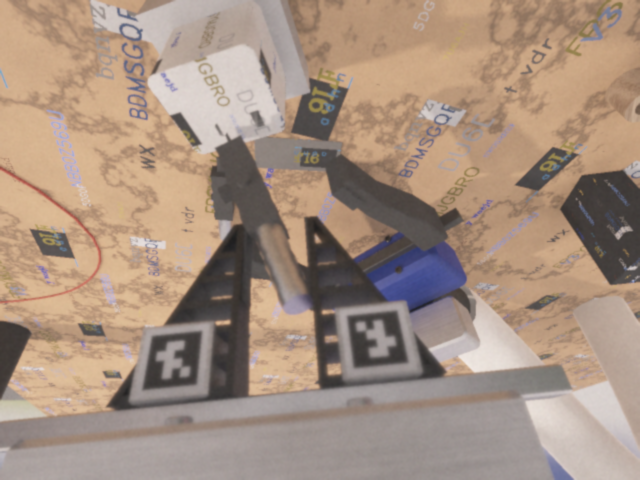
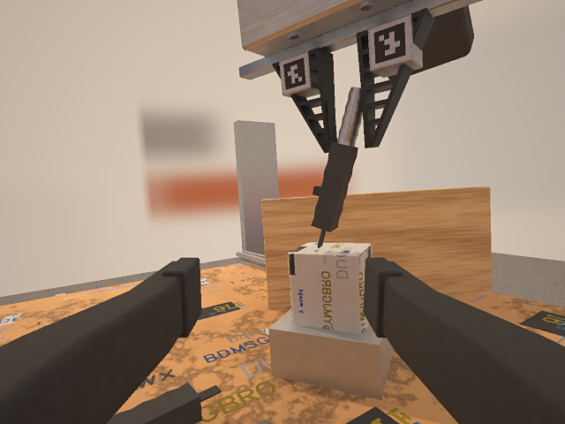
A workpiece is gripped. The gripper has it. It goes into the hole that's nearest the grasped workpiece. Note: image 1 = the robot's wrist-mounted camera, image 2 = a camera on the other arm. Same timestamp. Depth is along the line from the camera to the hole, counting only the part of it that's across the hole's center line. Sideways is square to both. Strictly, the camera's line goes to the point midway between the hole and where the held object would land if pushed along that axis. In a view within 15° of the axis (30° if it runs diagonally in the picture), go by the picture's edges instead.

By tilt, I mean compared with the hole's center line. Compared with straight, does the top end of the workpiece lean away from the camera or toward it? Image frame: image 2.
toward
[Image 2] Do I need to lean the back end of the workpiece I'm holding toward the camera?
No.
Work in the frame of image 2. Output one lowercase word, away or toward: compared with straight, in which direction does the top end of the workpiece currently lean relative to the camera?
toward
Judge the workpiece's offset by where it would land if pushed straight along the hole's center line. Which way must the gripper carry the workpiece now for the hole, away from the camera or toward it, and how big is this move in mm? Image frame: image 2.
Away from the camera, 3.6 mm.
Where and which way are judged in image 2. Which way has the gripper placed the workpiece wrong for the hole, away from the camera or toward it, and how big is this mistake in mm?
Toward the camera, 3.6 mm.
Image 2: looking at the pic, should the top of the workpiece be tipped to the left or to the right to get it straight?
left
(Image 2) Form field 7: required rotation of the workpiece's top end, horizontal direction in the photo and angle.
Left, 16°
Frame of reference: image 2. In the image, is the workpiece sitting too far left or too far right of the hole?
Right
